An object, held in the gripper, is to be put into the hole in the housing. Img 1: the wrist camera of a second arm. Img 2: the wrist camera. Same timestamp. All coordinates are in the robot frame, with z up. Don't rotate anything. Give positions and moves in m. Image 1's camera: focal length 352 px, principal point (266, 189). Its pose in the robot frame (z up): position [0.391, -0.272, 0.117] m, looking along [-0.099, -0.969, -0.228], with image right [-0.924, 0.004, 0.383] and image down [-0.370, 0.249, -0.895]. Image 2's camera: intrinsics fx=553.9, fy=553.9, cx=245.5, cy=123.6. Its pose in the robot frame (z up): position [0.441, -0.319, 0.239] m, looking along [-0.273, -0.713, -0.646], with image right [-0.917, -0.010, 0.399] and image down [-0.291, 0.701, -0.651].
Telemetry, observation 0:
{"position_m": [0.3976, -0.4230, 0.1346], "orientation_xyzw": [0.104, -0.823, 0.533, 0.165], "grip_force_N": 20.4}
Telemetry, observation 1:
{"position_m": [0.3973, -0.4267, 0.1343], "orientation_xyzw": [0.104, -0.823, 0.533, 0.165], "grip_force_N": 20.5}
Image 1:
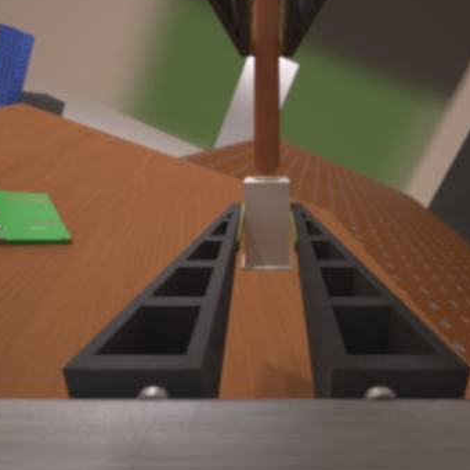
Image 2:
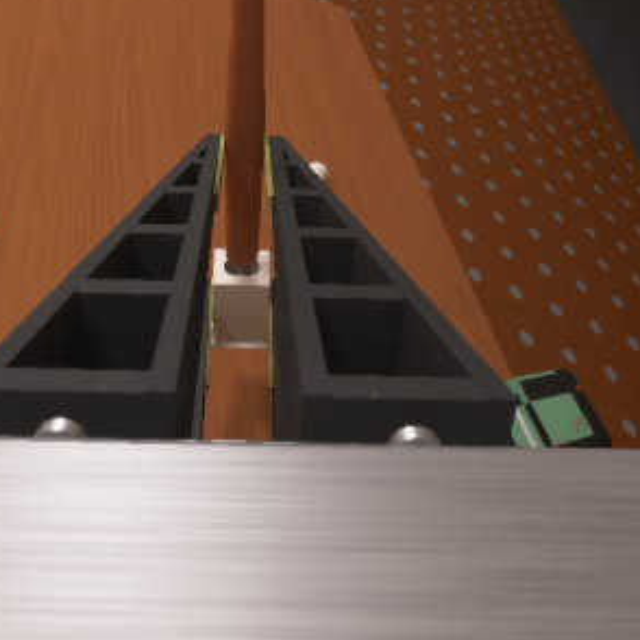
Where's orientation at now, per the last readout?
[0.104, -0.823, 0.533, 0.165]
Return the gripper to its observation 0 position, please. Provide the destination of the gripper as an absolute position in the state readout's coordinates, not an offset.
[0.3976, -0.4230, 0.1346]
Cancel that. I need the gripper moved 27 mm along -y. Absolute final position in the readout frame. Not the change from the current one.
[0.3973, -0.4537, 0.1343]
